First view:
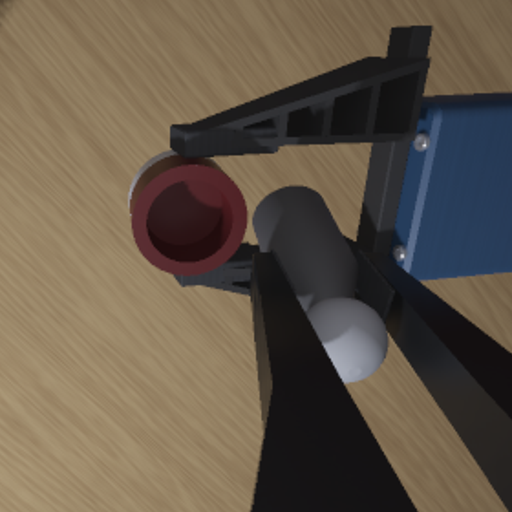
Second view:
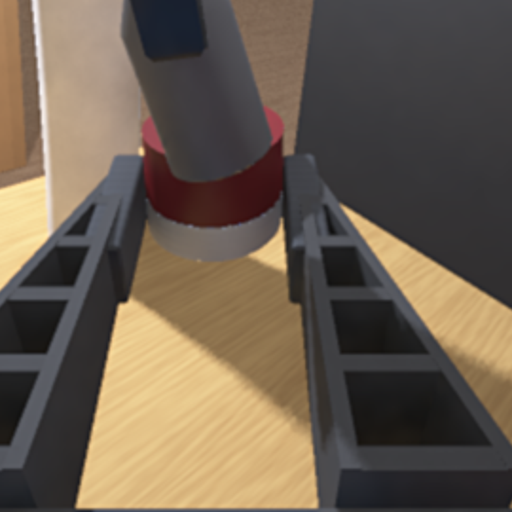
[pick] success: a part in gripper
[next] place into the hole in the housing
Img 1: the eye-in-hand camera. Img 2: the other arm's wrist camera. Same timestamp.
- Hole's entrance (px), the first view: [189, 222]
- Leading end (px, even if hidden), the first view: [288, 215]
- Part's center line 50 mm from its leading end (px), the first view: [351, 364]
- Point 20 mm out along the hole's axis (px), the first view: [201, 248]
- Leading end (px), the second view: [222, 153]
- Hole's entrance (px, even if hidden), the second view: [213, 124]
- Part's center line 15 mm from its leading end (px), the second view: [195, 75]
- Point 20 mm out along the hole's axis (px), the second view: [211, 39]
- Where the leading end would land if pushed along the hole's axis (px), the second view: [223, 185]
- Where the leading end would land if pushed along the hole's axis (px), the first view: [280, 208]
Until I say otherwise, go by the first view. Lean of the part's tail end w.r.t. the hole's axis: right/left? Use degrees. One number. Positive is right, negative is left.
-1.5
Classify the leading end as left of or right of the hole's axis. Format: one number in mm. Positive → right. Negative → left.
24.3
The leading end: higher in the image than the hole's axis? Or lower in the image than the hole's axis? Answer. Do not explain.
Higher
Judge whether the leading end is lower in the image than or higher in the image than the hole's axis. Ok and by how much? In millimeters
Higher, 3.9 mm
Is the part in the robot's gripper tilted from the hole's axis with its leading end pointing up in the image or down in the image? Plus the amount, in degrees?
Up, 16.6°
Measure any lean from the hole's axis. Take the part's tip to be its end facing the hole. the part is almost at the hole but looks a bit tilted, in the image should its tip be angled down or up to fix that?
its tip should be angled down.
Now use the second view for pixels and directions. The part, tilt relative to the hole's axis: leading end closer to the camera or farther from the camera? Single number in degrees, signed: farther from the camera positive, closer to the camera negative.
-3.1
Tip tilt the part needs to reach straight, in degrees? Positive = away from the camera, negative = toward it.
+3.1°
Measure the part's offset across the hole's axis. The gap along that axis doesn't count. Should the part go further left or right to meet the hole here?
left
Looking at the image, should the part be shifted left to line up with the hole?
Yes
